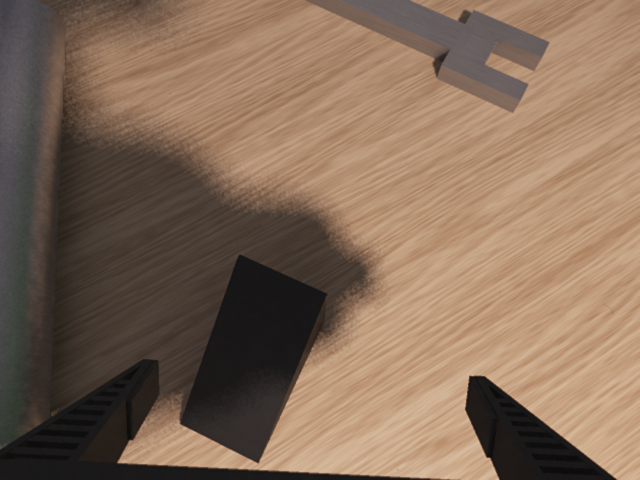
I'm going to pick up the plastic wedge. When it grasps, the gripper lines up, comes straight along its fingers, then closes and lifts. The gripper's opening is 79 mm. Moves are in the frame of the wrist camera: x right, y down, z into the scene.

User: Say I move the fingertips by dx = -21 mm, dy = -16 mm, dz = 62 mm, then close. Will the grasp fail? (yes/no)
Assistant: yes

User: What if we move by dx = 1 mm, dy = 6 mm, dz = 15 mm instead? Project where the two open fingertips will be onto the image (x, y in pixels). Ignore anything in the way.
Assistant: (179, 386) and (457, 399)

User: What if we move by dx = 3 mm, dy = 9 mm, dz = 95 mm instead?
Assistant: (230, 342) and (414, 351)
